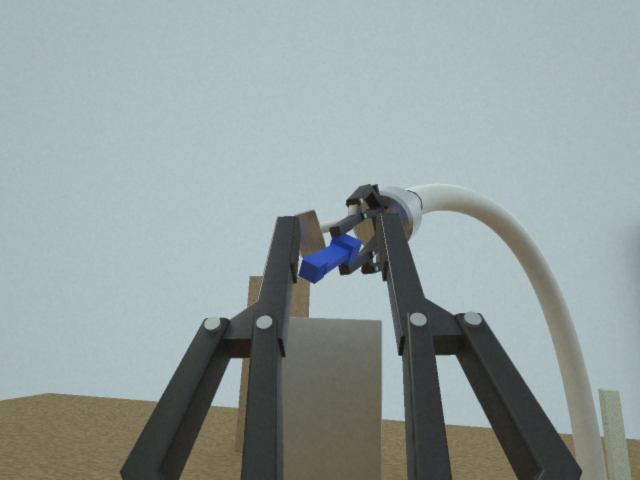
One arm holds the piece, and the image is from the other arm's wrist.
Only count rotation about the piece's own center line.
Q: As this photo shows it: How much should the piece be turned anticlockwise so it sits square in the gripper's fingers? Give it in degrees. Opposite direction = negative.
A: 32
